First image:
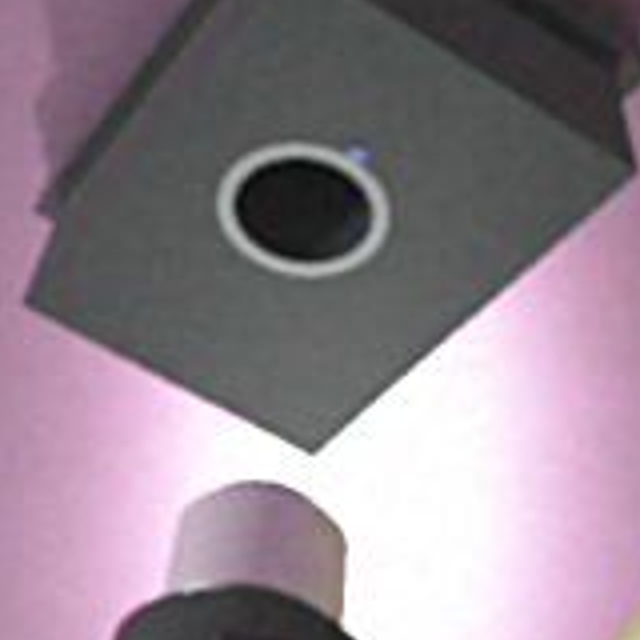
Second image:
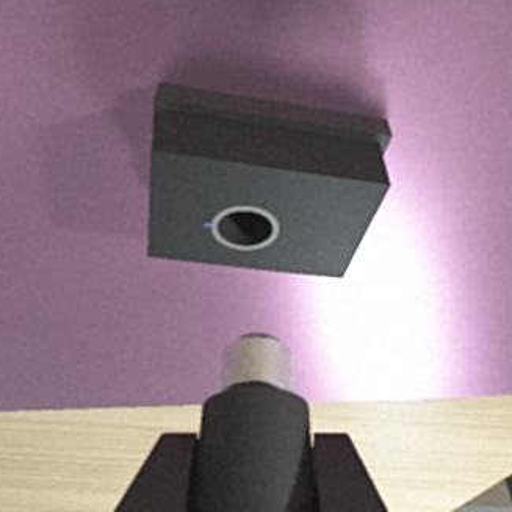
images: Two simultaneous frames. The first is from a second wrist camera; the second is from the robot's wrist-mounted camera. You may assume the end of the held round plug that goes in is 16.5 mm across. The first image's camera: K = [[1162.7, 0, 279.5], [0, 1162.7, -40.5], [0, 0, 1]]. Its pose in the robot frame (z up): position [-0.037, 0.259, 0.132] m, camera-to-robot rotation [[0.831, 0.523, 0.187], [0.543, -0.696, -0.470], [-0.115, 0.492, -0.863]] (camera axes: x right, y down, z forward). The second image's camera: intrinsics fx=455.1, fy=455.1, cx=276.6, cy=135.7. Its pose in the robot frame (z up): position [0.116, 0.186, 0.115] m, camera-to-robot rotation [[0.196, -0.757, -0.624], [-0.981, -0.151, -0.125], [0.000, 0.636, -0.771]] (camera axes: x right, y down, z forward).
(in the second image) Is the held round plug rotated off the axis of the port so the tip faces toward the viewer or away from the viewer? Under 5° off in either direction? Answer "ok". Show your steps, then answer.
If it were straight, the held round plug would be seen about 64° from end-on
It's seen about 64° from end-on
Its rear end leans 64 - 64 = 0°
=> ok
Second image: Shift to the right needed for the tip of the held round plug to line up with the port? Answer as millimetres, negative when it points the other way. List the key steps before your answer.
Tip at [257, 344], port at [245, 228]
Gap along the axis ≈ 36.2 mm
Pushed straight in, it lands at [261, 224]
Its miss has a component of 15.8 px to the right
Scale that way ≈ 3.34 px/mm
Offset = 15.8 / 3.34 = 4.7 mm
=> -4.7
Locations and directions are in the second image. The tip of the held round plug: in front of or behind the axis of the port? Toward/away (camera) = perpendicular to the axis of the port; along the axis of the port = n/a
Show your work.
The second image: tip at [257, 344], port at [245, 228]
The first image: tip at [265, 515], port at [302, 211]
Let g be the gap along the axis, d the offset away from the second image's camera, and s the offset to the right in the second image
s ≈ 4.7 mm
In the second image it looks 26.6 mm out along the axis: 0.78 g + 0.63 d - 0.01 s = 26.6
In the first image it looks 0.7 mm across the axis (right is positive): -0.94 d - 0.34 s = 0.7
Solving: g = 36.1 mm, d = -2.4 mm
=> In front
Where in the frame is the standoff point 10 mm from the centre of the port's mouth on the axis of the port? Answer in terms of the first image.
[293, 272]
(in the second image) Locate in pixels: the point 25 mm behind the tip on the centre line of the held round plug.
[254, 471]
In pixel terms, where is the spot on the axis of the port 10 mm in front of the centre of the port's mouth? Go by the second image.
[243, 256]
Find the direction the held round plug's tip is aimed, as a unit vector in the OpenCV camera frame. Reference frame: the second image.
[-0.01, -0.63, 0.78]
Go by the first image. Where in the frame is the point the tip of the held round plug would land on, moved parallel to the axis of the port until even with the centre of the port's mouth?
[303, 245]
